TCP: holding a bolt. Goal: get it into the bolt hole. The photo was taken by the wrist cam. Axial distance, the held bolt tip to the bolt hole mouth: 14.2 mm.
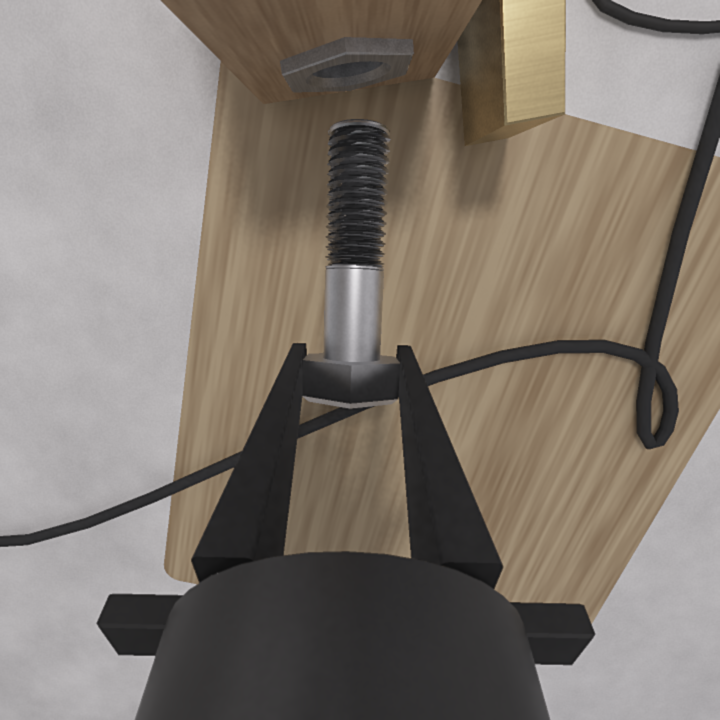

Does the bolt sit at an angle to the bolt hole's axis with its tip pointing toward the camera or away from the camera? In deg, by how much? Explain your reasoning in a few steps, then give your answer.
If it were straight, the bolt would be seen about 83° from end-on
It's seen about 71° from end-on
Its back end leans 83 - 71 = 12° toward the camera, so its tip points away from the camera
So: away, 12°
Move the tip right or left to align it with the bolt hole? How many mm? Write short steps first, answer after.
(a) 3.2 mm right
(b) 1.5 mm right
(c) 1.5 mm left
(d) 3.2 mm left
Tip at (359, 130), bolt hole at (348, 75)
Gap along the axis ≈ 14.2 mm
Pushed straight in, it lands at (353, 78)
Its miss has a component of 5.1 px right
Scale that way ≈ 3.36 px/mm
Offset = 5.1 / 3.36 = 1.5 mm
So: c
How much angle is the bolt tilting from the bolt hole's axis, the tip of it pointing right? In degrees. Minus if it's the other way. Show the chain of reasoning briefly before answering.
Tip at (359, 130)
50 mm back along its center line: (353, 292)
If it were straight, that would be at (376, 288)
The difference has a component of 22.5 px left
At about 2.92 px/mm, that's 22.5 / 2.92 = 7.7 mm
Its back end leans asin(7.7 / 50) = 9° that way, so its tip points right
So: 9
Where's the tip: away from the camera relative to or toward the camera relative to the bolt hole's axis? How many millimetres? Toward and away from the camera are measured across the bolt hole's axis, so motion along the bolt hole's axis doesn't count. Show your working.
Tip at (359, 130), bolt hole at (348, 75)
Gap along the axis ≈ 14.2 mm
Pushed straight in, it lands at (353, 78)
Its miss has a component of 3.6 px away from the camera
Scale that way ≈ 0.86 px/mm
Offset = 3.6 / 0.86 = 4.2 mm
So: away, 4.2 mm
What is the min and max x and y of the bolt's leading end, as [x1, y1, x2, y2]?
[330, 118, 388, 140]
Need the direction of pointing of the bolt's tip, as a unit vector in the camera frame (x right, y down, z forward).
[0.03, -0.99, -0.16]
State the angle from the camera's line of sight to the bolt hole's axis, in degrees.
77°
